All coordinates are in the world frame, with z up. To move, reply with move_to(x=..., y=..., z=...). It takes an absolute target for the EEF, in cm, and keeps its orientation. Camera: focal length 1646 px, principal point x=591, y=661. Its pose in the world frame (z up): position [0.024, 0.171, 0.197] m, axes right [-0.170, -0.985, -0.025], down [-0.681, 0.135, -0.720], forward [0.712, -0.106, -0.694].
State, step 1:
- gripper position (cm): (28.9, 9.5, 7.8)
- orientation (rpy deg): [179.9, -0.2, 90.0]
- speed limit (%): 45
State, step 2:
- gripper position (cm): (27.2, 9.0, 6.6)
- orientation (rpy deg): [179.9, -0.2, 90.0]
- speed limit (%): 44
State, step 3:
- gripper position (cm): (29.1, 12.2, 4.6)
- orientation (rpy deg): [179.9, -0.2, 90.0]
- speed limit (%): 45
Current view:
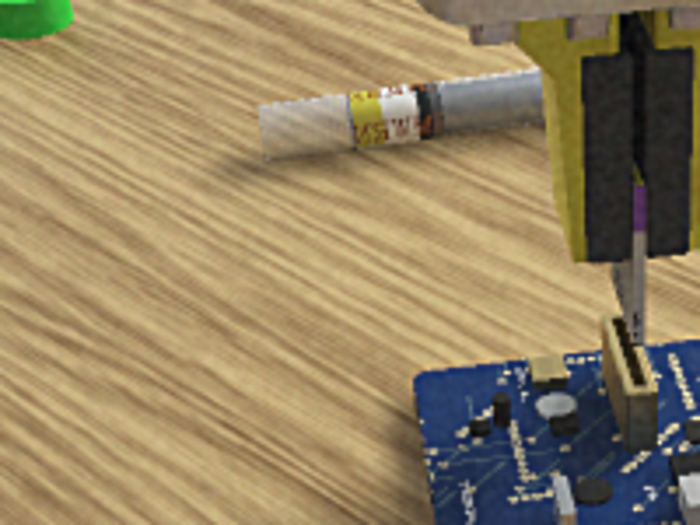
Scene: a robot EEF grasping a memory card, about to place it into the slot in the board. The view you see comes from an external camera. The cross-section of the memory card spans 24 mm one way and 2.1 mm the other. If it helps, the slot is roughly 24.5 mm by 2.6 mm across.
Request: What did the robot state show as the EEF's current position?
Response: (29.1, 12.2, 4.6)
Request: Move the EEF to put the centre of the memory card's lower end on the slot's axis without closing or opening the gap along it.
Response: move_to(x=29.1, y=12.2, z=4.6)
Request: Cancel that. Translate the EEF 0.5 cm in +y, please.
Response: move_to(x=29.1, y=12.7, z=4.6)
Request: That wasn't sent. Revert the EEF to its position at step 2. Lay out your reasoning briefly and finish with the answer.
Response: Now at (29.1, 12.2, 4.6)
Move by (-1.9, -3.2, 2.0)
x: 29.1 - 1.9 = 27.2
y: 12.2 - 3.2 = 9.0
z: 4.6 + 2.0 = 6.6
Answer: move_to(x=27.2, y=9.0, z=6.6)
